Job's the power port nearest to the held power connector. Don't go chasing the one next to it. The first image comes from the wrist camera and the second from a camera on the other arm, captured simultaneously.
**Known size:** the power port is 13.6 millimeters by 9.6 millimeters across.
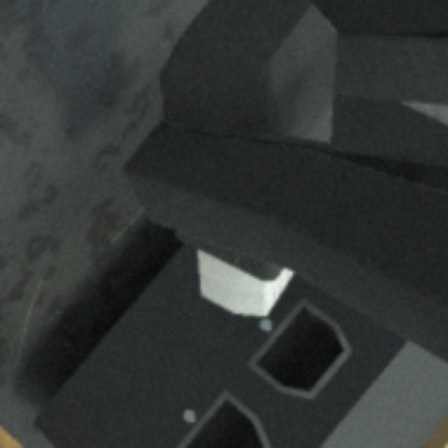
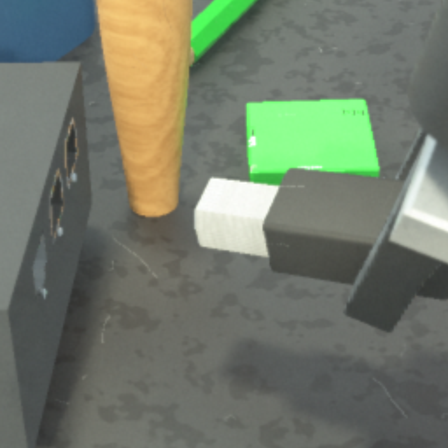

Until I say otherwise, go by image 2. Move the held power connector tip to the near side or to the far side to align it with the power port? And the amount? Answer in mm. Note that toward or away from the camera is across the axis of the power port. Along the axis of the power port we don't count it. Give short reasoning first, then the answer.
Image 2: leading end at [206, 208], power port at [56, 203]
Image 1: leading end at [250, 279], power port at [302, 352]
Let g be the gap along the axis, d the offset away from image 2's camera, and s the offset downward in image 2
s ≈ 0.5 mm
In image 2 it looks 31.7 mm out along the axis: 0.98 g + 0.18 d = 31.7
In image 1 it looks 0.8 mm across the axis (right is positive): -0.94 d + 0.33 s = 0.8
Solving: g = 32.5 mm, d = -0.7 mm
=> 0.7 mm to the far side

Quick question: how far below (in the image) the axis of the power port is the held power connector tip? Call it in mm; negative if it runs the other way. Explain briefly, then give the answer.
Leading end at [206, 208], power port at [56, 203]
Gap along the axis ≈ 32.4 mm
Pushed straight in, it lands at [55, 206]
Its miss has a component of 2.5 px toward the bottom of the picture
Scale that way ≈ 4.6 px/mm
Offset = 2.5 / 4.6 = 0.5 mm
=> 0.5

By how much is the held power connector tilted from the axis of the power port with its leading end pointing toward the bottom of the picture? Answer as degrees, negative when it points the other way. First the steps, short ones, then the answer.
Leading end at [206, 208]
30 mm back along its center line: [348, 228]
If it were straight, that would be at [354, 210]
The difference has a component of 17.9 px toward the bottom of the picture
At about 4.96 px/mm, that's 17.9 / 4.96 = 3.6 mm
Its tail end leans asin(3.6 / 30) = 7° that way, so its leading end points toward the top of the picture
=> -7

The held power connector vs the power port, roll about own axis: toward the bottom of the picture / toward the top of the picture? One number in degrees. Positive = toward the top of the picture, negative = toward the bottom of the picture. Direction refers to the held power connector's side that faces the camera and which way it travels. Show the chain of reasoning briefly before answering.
Across its leading end, its midline runs from [195, 231] to [217, 186]
Matched to the power port, that would run from [194, 225] to [218, 191]
So it's rolled about 13° toward the bottom of the picture
=> -13

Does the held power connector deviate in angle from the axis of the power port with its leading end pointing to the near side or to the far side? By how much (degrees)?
18° to the far side

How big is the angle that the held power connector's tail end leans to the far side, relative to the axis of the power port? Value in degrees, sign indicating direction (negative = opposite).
-18
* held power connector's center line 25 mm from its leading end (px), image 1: [249, 180]
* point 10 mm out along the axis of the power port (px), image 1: [287, 333]
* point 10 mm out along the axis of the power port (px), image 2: [101, 204]
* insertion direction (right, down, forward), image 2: [-0.97, -0.03, 0.22]
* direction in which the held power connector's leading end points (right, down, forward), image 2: [-0.85, -0.16, 0.50]
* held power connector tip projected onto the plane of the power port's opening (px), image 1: [305, 348]
